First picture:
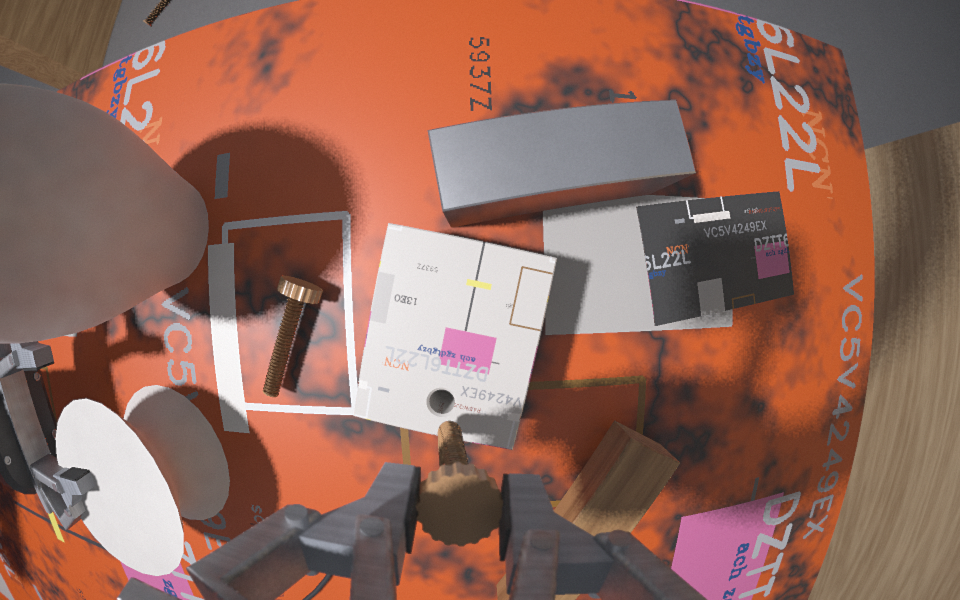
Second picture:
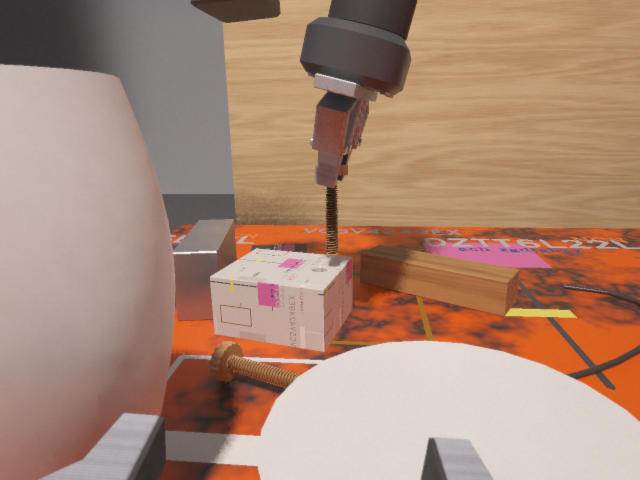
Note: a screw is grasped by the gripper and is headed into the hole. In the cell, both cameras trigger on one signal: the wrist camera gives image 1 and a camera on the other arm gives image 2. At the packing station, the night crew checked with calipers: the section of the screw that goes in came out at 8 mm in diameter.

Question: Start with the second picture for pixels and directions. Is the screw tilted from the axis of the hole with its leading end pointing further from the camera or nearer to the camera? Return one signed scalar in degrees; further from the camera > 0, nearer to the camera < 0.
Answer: -6
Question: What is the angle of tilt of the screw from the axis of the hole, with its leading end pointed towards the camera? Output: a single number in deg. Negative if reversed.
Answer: 6
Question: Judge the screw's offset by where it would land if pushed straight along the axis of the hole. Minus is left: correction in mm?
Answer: -8 mm
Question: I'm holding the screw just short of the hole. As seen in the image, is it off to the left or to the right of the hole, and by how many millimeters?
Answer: To the right, 8 mm
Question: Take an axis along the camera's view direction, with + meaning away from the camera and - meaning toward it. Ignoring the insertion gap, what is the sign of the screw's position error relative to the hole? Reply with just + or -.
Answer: +
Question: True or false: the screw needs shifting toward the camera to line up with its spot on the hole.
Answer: True
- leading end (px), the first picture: x=449, y=431
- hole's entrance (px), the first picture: x=441, y=402
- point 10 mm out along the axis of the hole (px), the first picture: x=439, y=411
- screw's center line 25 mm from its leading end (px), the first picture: x=453, y=461
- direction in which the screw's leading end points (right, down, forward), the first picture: [-0.12, -0.05, 0.99]
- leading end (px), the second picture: x=332, y=254
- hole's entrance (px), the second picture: x=319, y=269
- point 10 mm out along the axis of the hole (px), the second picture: x=319, y=253
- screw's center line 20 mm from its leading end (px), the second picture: x=331, y=220
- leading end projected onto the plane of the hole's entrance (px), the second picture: x=332, y=267
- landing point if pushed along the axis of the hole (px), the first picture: x=451, y=422
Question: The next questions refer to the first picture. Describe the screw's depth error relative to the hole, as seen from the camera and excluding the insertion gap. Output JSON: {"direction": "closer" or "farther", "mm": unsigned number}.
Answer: {"direction": "farther", "mm": 7}
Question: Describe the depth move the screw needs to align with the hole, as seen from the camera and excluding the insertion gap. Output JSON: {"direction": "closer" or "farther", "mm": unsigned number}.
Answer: {"direction": "closer", "mm": 7}
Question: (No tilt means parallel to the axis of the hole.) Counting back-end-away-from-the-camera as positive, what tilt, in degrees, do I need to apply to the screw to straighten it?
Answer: 2 degrees
